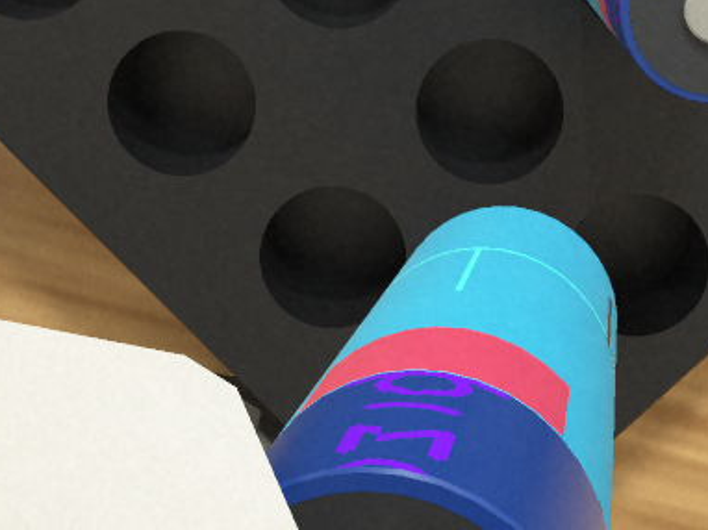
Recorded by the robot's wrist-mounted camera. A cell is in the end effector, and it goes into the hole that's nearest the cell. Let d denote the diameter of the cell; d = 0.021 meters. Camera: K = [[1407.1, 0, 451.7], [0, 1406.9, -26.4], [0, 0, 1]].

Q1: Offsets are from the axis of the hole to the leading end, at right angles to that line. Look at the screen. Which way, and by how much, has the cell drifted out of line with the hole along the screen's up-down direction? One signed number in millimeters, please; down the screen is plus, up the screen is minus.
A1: +4 mm
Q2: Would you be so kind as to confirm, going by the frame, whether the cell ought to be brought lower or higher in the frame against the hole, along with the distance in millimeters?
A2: Higher, 4 mm
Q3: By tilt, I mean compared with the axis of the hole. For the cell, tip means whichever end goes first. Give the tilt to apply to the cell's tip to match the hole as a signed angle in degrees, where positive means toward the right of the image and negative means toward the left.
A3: -7°
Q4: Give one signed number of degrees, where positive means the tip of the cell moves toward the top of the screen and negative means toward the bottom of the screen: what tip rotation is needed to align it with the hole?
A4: 6
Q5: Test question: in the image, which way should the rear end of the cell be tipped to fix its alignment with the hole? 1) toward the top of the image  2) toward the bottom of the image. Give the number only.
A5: 2
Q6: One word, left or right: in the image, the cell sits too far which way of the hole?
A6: left
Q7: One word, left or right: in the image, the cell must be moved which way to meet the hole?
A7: right
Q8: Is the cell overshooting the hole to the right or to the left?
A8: left
